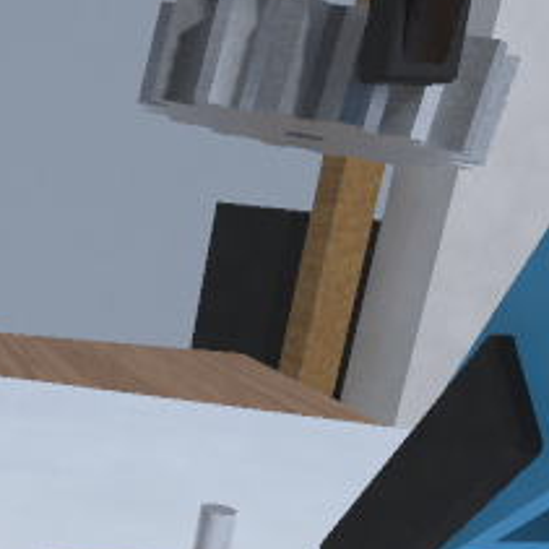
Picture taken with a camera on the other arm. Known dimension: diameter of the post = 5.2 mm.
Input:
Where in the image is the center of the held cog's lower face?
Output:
(303, 135)

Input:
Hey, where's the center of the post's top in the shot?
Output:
(219, 509)

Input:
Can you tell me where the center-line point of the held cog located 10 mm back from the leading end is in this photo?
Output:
(327, 51)

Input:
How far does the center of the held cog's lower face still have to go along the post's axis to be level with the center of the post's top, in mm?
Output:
50.6 mm

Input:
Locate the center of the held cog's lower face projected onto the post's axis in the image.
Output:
(293, 134)

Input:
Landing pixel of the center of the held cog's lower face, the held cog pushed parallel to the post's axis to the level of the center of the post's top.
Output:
(227, 509)

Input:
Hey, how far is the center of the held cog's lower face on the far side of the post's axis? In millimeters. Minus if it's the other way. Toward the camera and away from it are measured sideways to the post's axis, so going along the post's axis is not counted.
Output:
0.6

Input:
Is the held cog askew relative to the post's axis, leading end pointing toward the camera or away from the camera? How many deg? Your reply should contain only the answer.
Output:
Toward, 2°

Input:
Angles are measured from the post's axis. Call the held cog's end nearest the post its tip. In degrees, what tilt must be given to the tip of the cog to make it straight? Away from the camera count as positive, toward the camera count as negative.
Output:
+2°

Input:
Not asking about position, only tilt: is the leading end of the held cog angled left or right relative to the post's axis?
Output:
Left

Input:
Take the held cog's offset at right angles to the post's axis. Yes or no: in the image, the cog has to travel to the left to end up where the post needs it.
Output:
Yes

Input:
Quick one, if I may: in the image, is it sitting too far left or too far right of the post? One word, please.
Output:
right

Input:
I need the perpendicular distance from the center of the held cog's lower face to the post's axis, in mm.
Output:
1.4 mm
